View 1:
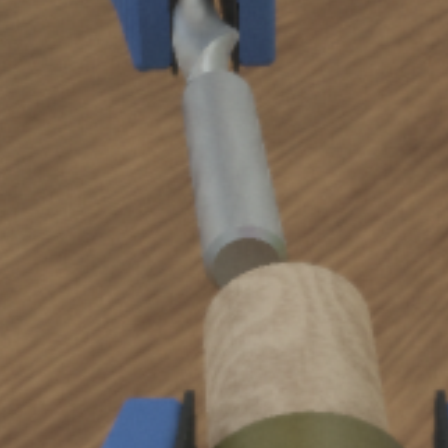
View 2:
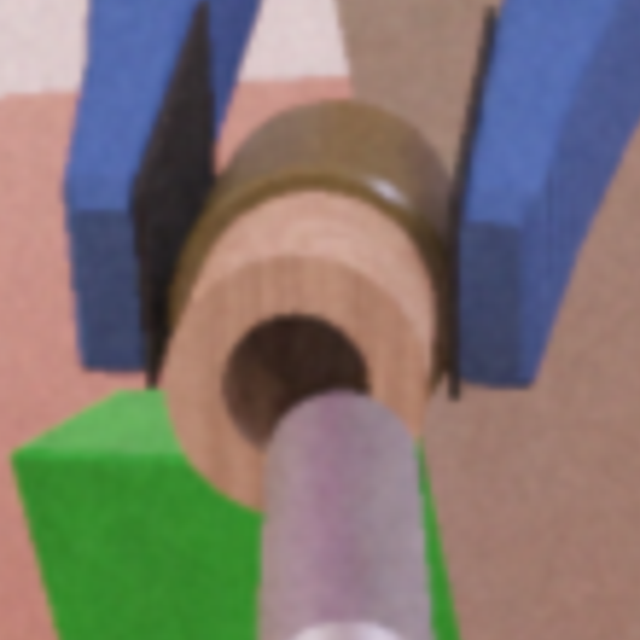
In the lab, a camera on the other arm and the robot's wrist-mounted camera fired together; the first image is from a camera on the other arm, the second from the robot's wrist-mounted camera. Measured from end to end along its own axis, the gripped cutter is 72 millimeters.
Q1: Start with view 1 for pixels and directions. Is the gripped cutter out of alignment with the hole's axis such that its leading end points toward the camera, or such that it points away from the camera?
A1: toward
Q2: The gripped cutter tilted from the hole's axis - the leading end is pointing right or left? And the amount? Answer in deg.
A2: right, 3 deg
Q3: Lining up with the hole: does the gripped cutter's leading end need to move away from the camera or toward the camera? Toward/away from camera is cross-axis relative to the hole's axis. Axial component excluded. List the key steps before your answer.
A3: View 1: leading end at (246, 267), hole at (287, 329)
View 2: leading end at (341, 462), hole at (296, 387)
Let g be the gap along the axis, d the offset away from view 1's camera, and s the offset to the right in view 1
s ≈ -3.0 mm
In view 1 it looks 6.0 mm out along the axis: 0.64 g - 0.77 d - 0.01 s = 6.0
In view 2 it looks 3.0 mm out along the axis: 0.23 g + 0.95 d + 0.19 s = 3.0
Solving: g = 10.7 mm, d = 1.2 mm
Final answer: toward
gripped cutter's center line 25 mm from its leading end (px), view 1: (223, 134)
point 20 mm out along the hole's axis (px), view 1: (272, 194)
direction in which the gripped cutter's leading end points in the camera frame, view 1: [0.13, 0.67, -0.73]
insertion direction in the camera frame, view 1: [0.08, 0.73, -0.68]
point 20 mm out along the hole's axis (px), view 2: (272, 482)
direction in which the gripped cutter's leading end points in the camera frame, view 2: [0.00, -0.49, 0.87]
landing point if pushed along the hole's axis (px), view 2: (350, 412)
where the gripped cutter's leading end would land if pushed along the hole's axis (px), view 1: (252, 343)
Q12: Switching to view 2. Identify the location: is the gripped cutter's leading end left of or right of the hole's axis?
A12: right
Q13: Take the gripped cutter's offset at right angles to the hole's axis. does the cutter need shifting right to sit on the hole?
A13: no
